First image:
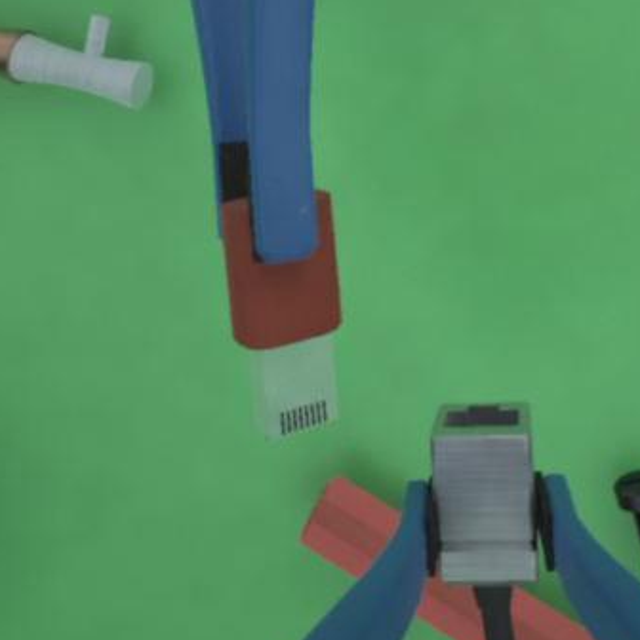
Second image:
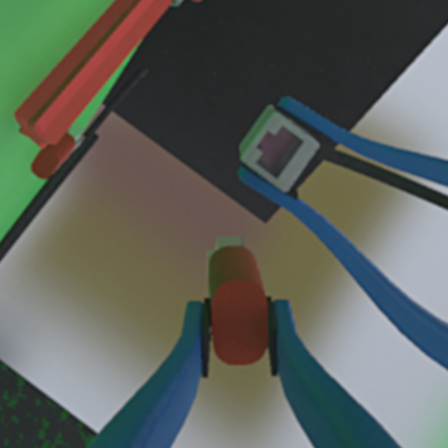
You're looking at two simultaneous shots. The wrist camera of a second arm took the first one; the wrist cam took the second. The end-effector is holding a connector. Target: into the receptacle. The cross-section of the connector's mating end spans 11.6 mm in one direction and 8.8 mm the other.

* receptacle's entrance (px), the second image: [279, 152]
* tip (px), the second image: [228, 259]

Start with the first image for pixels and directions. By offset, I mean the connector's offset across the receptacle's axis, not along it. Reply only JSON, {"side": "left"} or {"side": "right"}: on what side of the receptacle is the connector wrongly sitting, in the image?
{"side": "left"}

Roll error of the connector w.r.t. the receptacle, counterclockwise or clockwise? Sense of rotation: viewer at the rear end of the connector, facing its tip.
counterclockwise
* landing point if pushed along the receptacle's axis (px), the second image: [228, 257]

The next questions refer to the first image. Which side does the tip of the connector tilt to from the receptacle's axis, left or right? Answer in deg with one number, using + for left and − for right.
-1
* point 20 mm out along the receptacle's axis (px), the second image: [285, 164]
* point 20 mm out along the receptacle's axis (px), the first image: [473, 294]
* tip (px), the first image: [296, 423]
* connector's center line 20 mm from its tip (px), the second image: [234, 290]

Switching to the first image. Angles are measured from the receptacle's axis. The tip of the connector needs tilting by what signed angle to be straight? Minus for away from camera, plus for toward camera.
+5°
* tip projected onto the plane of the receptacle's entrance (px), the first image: [297, 434]
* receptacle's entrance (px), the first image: [481, 418]
